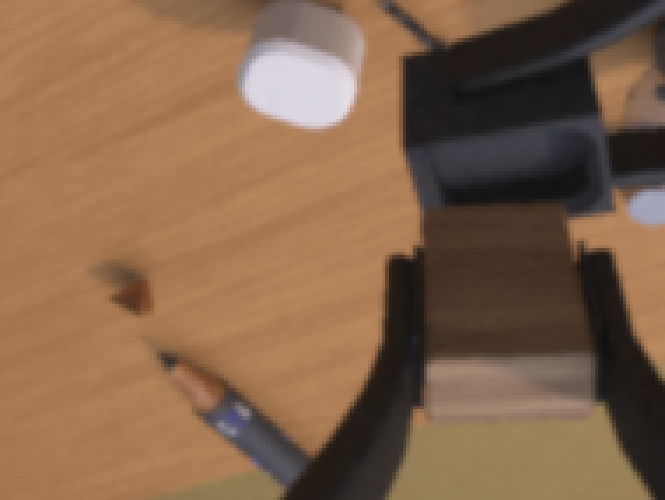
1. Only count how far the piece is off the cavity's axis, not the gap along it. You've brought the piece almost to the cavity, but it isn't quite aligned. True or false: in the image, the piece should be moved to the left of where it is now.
False
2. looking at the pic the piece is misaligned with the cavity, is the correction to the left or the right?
to the right
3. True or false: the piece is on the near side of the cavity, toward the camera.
True
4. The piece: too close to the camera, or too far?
Too close
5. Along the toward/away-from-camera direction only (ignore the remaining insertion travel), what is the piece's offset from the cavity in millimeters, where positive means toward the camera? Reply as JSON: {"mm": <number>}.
{"mm": 6.9}
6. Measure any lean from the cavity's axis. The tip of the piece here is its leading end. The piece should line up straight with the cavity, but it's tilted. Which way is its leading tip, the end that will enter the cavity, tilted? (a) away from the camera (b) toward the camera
a
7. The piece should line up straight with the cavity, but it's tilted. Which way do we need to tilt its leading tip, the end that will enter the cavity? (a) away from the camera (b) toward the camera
b
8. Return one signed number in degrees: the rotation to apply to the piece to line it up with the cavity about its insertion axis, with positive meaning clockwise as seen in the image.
-10
